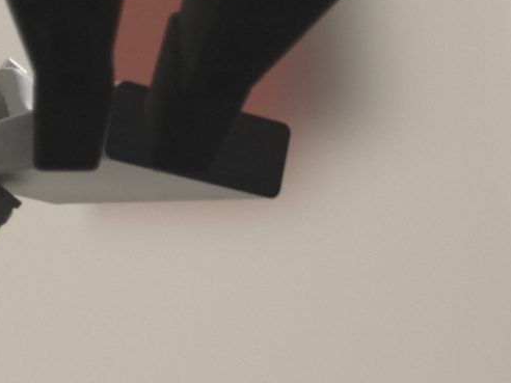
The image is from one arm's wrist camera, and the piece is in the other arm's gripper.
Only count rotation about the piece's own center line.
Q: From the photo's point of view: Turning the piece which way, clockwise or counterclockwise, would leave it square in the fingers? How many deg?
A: Clockwise, 25°
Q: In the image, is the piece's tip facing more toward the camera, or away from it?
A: Toward
